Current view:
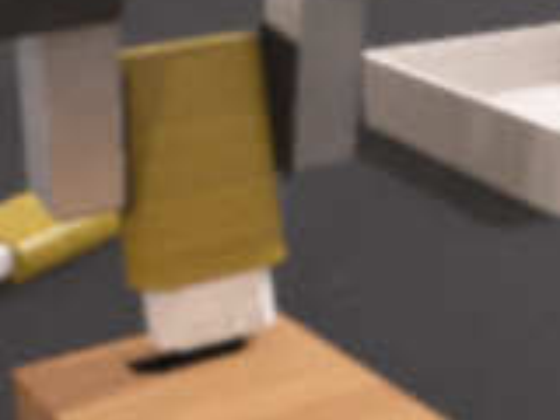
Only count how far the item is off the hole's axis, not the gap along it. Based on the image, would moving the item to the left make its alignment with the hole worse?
No
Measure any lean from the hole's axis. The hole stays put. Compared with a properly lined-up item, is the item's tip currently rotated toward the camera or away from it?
The tip is rotated 7° toward the camera.
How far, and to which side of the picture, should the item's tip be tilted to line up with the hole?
4° to the left
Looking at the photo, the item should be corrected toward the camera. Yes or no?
Yes
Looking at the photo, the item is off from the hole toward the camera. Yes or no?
No
